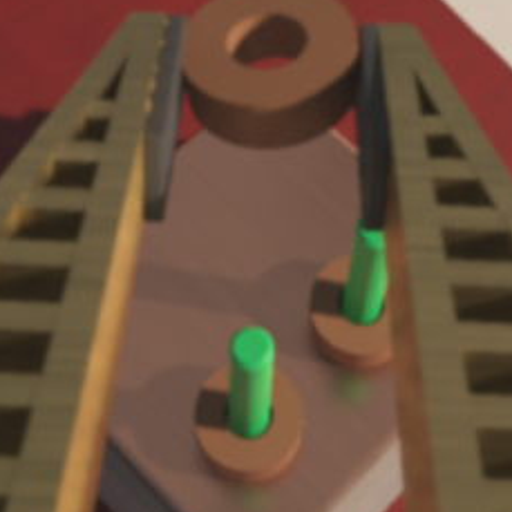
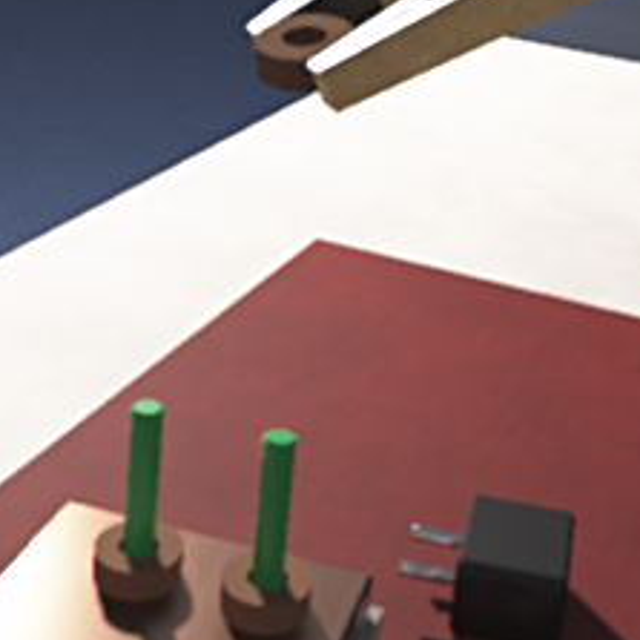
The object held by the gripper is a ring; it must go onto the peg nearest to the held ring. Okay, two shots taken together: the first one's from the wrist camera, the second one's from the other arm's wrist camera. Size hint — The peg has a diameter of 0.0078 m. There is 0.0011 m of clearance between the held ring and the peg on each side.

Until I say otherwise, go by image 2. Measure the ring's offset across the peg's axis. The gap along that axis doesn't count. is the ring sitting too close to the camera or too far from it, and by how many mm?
too far from the camera, 1.0 mm

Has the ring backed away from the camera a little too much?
Yes

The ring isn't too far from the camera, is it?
Yes, it is.

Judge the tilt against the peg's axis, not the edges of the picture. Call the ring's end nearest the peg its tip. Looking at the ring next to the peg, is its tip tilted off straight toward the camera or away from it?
Its tip is tilted off away from the camera.

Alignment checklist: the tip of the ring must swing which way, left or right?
left

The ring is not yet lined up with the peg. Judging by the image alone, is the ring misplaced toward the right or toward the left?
Toward the left

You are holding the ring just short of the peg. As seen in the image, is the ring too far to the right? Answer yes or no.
No

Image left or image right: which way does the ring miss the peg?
Image left
